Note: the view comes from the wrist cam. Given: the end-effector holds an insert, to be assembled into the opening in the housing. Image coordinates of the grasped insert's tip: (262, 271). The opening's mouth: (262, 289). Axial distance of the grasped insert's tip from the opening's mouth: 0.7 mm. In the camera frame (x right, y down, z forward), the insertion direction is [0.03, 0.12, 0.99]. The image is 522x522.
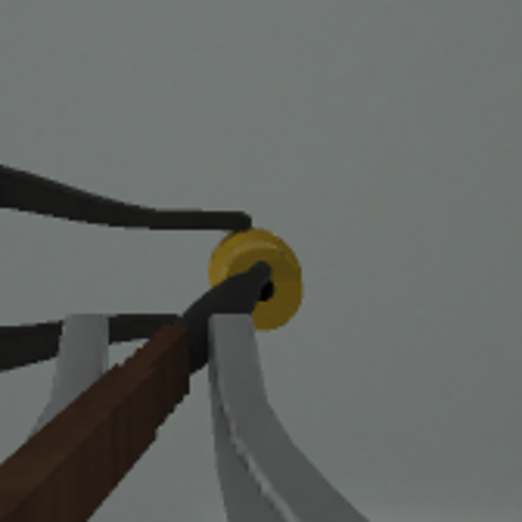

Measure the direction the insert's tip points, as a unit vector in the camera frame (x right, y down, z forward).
[0.34, 0.00, 0.94]
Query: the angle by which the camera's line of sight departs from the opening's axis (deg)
9°
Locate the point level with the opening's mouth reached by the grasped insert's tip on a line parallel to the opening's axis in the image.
(261, 270)
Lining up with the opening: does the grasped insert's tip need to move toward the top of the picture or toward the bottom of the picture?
Down
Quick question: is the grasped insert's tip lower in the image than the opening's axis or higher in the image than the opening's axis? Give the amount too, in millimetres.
Higher, 3.0 mm
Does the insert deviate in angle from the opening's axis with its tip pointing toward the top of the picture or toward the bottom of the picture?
Up
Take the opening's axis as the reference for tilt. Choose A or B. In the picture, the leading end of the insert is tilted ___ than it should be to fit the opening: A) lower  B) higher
B
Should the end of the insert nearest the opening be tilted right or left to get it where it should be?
left
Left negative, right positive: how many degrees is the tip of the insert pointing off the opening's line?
18°
